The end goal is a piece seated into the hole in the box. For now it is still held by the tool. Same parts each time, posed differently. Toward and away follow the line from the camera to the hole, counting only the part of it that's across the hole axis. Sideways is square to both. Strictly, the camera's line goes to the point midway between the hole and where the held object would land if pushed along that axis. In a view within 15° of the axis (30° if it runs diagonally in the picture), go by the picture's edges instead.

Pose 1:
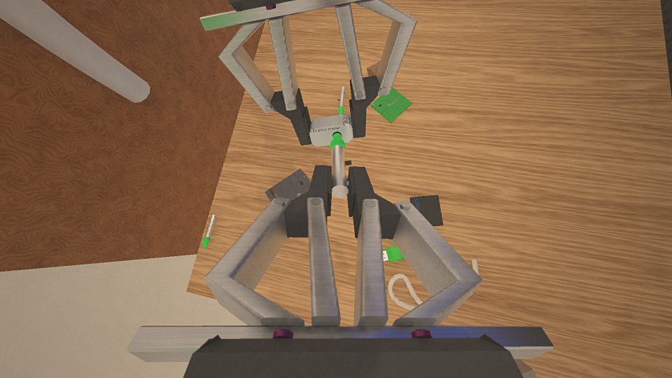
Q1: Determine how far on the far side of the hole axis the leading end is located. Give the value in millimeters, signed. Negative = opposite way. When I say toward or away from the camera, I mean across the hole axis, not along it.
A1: +0.1

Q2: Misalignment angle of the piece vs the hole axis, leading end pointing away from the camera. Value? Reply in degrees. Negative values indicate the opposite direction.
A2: 0
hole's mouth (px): x=337, y=135
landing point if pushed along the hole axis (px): x=337, y=135
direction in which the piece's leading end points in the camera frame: [-0.02, -0.69, 0.72]

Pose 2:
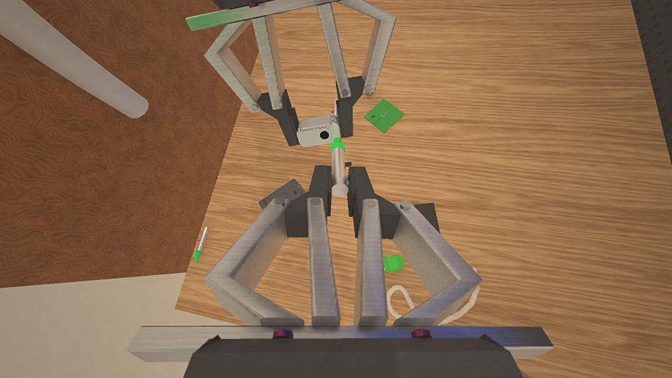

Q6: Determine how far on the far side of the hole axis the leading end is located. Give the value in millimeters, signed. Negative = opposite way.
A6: +4.0

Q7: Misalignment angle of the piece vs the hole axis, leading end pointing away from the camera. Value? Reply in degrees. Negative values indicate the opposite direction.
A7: 0
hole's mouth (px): x=324, y=135
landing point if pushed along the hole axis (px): x=337, y=140
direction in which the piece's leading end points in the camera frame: [-0.02, -0.63, 0.77]

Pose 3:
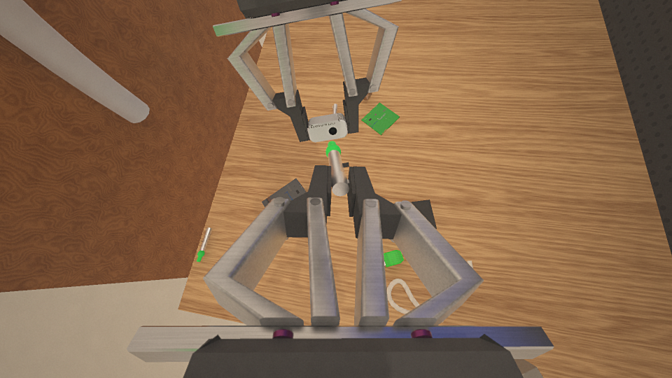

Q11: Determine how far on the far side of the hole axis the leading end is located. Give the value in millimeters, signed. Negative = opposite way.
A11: +2.6

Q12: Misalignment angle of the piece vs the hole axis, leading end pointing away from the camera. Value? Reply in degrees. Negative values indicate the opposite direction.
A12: +2
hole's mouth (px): x=332, y=131
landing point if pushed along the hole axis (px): x=330, y=134
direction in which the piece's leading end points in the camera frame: [-0.10, -0.58, 0.81]

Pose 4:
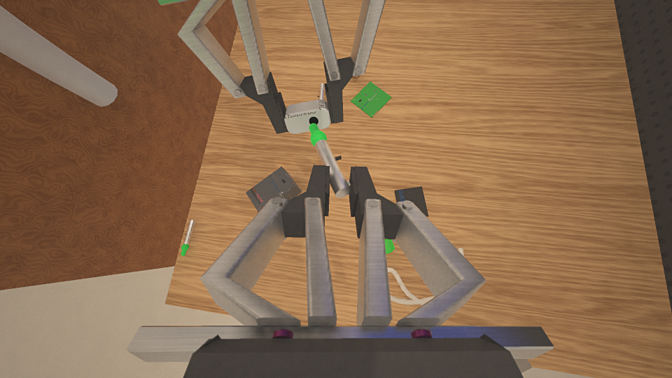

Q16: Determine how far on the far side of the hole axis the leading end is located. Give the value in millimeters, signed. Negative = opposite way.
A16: +1.3

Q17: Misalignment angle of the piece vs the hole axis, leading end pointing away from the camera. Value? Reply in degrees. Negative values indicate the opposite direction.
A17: -13
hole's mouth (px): x=313, y=121
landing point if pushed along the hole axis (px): x=312, y=122
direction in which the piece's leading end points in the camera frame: [-0.35, -0.78, 0.52]

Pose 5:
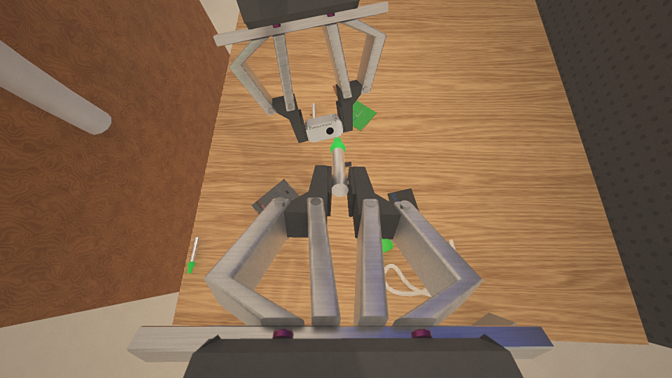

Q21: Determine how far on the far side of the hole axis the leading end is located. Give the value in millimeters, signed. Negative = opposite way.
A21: -5.1
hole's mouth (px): x=329, y=131
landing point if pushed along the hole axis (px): x=330, y=124
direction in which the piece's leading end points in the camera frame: [-0.02, -0.63, 0.77]

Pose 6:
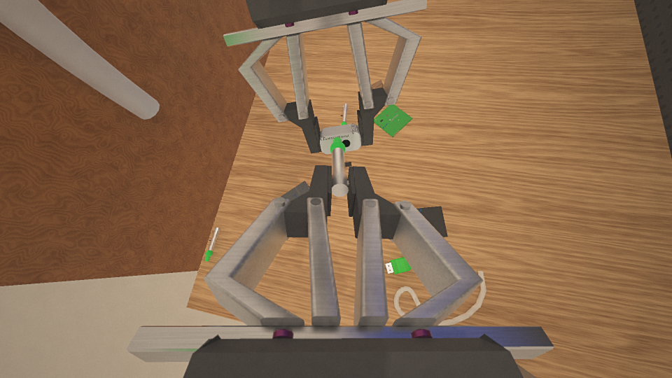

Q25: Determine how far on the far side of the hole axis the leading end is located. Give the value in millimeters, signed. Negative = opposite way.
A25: -4.9

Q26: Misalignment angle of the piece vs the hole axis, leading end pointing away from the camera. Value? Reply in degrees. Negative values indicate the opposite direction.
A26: 0
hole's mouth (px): x=346, y=143
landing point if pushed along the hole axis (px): x=337, y=138
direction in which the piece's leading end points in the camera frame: [-0.02, -0.63, 0.77]

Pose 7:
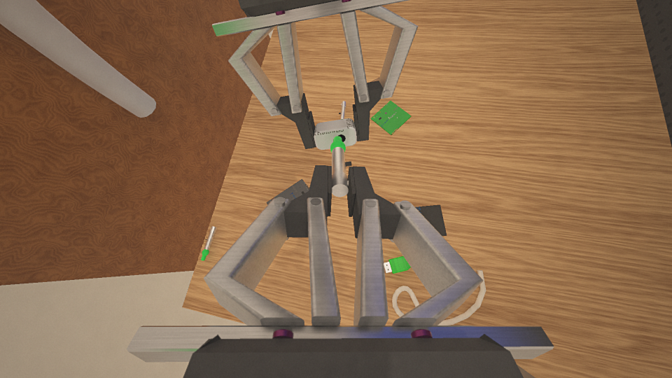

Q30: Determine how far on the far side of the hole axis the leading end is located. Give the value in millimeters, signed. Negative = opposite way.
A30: -0.5

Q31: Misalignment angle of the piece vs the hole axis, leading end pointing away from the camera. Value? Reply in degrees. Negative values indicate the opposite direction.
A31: -1
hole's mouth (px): x=341, y=138
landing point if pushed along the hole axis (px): x=337, y=138
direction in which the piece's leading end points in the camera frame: [-0.02, -0.65, 0.76]

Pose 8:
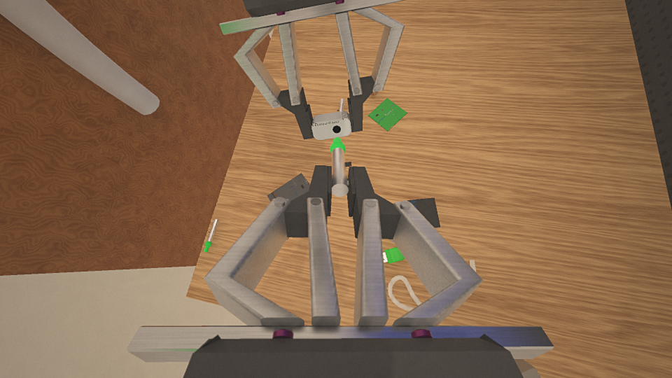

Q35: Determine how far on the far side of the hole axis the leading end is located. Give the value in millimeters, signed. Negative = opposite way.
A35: 0.0

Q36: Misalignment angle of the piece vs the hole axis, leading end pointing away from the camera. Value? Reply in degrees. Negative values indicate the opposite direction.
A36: 0
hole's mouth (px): x=336, y=129
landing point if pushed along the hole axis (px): x=336, y=129
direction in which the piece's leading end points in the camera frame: [-0.02, -0.63, 0.77]
